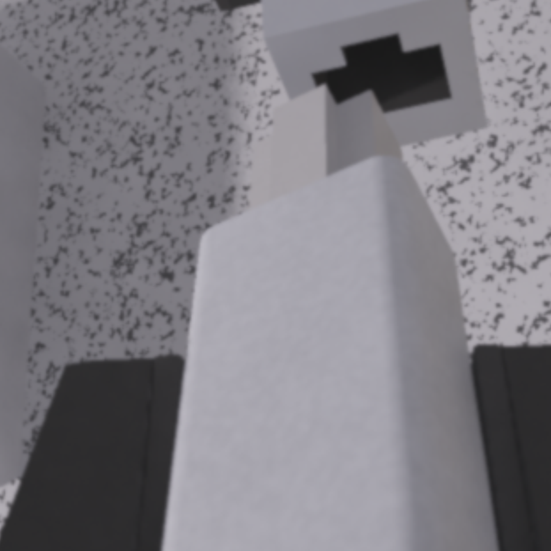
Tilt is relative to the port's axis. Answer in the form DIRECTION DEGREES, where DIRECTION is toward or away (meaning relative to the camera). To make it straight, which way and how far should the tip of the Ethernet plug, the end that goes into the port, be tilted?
toward 16
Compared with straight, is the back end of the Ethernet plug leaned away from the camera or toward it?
Toward the camera
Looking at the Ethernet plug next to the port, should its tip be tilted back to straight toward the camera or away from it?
Its tip should be tilted back toward the camera.
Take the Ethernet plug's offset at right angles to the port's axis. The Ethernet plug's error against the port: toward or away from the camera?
Away
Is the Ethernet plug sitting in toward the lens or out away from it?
out
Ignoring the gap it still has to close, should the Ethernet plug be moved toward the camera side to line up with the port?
Yes
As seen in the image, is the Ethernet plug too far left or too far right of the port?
Too far left
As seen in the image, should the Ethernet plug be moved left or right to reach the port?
Right
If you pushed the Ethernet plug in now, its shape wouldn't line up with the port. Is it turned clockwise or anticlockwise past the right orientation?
It's turned anticlockwise past it.
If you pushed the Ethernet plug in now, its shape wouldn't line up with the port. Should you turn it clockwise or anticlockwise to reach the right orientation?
Turn it clockwise.
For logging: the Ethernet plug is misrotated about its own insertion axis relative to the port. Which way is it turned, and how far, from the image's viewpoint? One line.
counterclockwise 11 degrees
